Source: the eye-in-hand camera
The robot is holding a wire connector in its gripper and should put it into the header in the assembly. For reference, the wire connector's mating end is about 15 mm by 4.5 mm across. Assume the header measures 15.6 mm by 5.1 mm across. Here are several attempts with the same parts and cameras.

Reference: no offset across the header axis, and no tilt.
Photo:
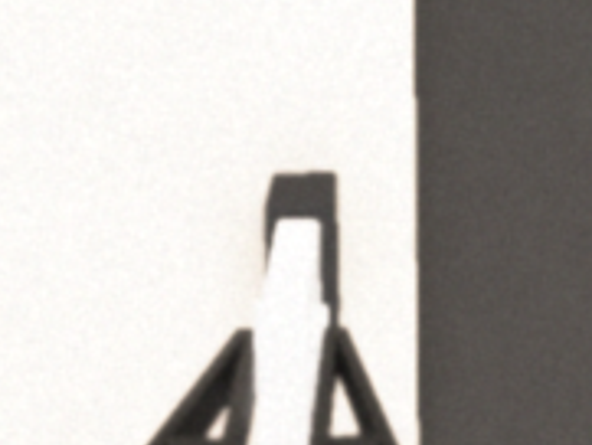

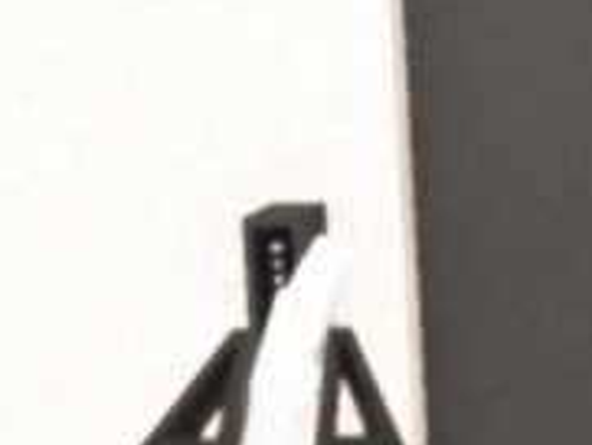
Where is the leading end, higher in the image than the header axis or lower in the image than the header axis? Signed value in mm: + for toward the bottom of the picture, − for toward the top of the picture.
-0.6

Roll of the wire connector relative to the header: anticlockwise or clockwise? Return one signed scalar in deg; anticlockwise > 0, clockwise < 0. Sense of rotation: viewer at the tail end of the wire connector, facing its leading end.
-21

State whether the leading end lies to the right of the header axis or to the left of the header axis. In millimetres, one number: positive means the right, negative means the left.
7.6

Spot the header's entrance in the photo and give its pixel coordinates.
(275, 290)

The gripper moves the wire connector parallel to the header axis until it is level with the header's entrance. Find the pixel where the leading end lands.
(336, 287)

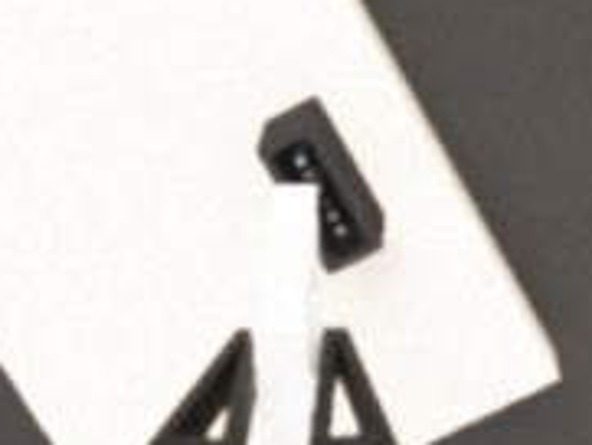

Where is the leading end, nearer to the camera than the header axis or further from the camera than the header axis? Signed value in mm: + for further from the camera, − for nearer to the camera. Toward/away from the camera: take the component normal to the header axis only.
1.4

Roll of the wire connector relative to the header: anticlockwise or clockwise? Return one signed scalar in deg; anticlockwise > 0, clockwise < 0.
-28

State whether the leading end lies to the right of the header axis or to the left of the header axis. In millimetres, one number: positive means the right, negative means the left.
-1.7

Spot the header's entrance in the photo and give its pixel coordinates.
(320, 200)

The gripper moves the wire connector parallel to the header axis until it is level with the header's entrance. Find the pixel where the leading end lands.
(303, 208)

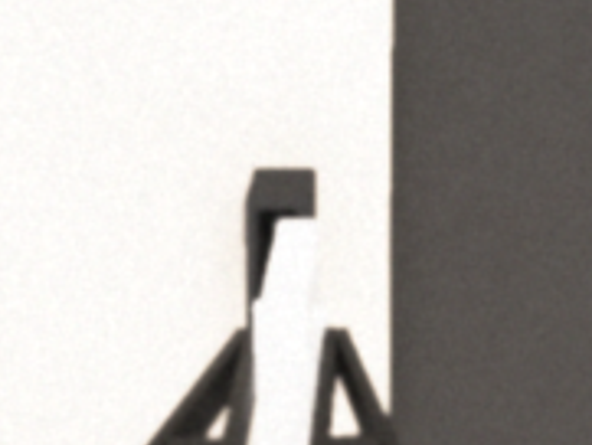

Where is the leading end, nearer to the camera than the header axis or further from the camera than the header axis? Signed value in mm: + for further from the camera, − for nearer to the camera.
-3.2

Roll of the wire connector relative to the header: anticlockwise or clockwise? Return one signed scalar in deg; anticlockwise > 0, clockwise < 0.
1

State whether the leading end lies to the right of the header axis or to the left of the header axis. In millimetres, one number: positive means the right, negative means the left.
2.9

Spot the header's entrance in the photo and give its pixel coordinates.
(278, 270)

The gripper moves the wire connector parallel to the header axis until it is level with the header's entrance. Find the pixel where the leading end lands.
(306, 250)
